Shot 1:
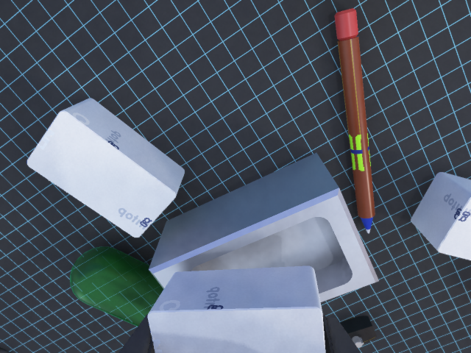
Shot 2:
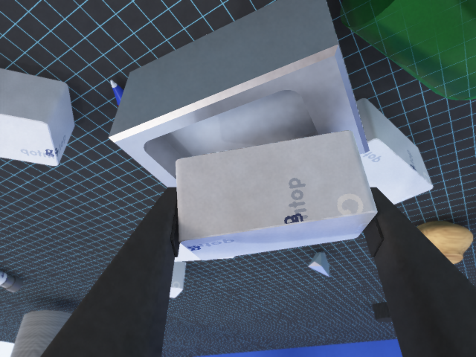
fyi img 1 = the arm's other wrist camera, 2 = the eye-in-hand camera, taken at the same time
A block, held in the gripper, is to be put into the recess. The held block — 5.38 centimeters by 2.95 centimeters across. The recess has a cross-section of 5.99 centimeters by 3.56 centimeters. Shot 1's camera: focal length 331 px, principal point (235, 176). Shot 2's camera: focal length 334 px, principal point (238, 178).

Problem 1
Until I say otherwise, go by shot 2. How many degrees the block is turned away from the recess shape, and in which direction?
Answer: 19° clockwise

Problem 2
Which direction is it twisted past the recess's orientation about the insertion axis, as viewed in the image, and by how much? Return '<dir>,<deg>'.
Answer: clockwise,19

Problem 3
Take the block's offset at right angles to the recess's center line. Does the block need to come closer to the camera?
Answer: No.

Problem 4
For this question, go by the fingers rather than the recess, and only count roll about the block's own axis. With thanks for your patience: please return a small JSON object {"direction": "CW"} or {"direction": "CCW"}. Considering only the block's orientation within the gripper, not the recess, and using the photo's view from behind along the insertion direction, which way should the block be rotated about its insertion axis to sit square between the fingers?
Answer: {"direction": "CW"}

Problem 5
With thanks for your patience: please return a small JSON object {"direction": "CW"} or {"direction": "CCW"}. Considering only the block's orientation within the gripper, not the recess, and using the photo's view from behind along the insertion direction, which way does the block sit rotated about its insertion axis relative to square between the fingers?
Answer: {"direction": "CCW"}

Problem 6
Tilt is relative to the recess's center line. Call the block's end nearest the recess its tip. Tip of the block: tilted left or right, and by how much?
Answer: Left by 7°

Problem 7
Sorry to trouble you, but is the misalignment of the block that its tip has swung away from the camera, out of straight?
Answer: No

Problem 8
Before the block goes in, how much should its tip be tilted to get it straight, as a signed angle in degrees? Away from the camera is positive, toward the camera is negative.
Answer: +11°

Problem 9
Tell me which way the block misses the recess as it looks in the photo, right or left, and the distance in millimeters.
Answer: Right, 10.8 millimeters

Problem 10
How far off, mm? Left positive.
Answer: -10.8 mm
